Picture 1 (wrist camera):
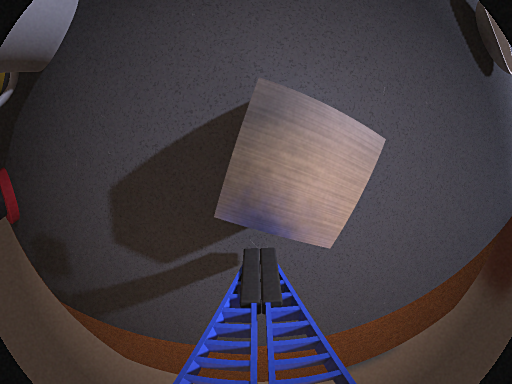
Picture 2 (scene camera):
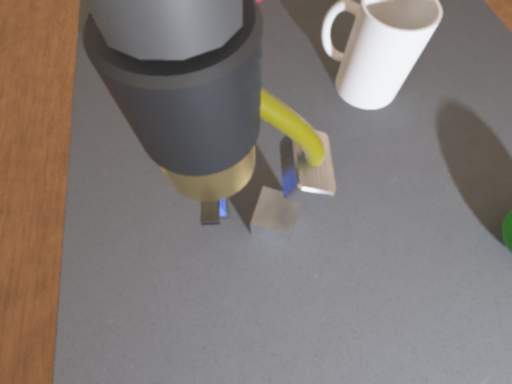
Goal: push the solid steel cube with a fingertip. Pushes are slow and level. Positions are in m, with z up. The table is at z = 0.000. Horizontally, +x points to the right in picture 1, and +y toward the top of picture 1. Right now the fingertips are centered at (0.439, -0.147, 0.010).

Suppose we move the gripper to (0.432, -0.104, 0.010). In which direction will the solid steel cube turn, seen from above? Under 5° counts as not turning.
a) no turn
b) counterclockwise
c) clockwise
c
